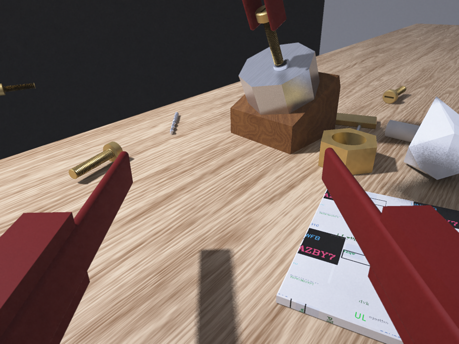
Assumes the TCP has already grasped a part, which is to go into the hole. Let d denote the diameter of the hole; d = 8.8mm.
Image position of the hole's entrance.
(281, 62)
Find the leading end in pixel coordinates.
(279, 62)
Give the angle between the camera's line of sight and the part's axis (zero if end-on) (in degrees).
60
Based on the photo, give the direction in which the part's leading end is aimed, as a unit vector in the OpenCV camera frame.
[0.33, 0.65, 0.68]
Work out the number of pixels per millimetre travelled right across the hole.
1.3
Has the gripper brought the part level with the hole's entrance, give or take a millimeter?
Yes
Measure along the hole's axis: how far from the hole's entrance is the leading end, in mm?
0.2 mm
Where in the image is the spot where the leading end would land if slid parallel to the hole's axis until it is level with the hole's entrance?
(279, 63)
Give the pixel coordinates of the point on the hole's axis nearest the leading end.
(281, 62)
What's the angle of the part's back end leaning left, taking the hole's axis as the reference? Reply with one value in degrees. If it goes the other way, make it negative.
1
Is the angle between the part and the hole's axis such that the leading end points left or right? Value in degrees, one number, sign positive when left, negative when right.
-1
